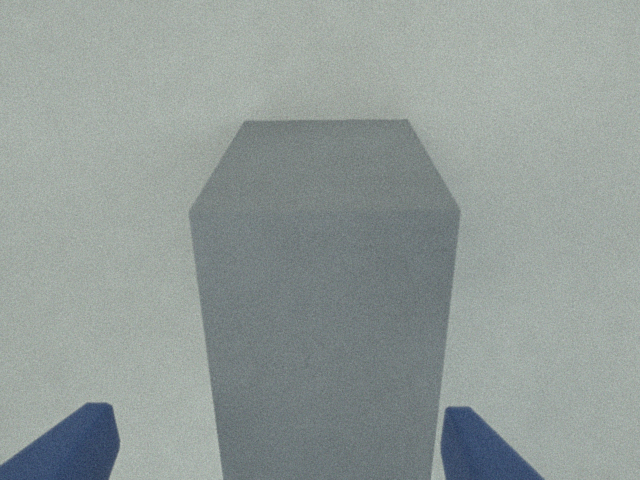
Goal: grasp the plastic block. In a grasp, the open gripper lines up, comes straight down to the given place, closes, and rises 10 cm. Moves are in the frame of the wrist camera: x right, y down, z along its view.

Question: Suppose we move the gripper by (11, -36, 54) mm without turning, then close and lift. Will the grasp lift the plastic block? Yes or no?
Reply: Yes

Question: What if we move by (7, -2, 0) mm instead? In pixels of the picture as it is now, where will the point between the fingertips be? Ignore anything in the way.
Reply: (312, 415)

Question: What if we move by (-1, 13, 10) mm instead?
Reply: (277, 464)

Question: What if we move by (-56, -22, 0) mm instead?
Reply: (12, 319)
